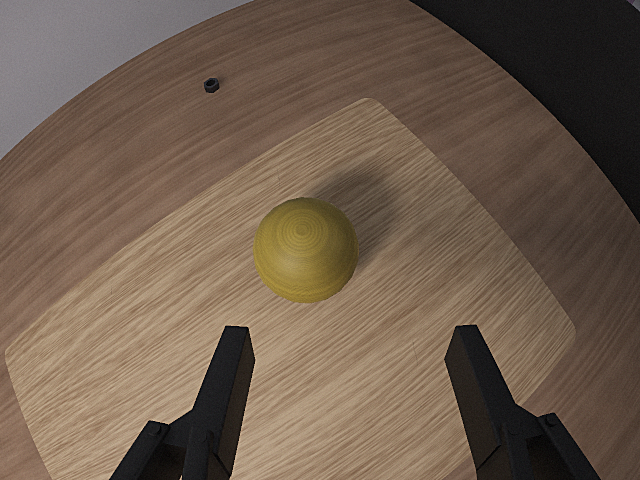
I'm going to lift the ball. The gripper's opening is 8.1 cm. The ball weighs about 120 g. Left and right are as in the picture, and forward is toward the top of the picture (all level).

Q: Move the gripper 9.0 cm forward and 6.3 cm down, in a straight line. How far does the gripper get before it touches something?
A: About 7.6 cm

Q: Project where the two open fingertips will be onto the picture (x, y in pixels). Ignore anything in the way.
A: [281, 209] and [402, 210]

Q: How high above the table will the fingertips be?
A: 5.3 cm

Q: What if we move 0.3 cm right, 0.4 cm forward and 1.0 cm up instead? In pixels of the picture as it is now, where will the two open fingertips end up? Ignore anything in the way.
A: [255, 334] and [464, 331]

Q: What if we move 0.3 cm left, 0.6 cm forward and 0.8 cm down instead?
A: [250, 332] and [437, 332]

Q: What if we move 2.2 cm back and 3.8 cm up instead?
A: [222, 411] and [494, 405]

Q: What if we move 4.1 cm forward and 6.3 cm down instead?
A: [278, 282] and [409, 282]
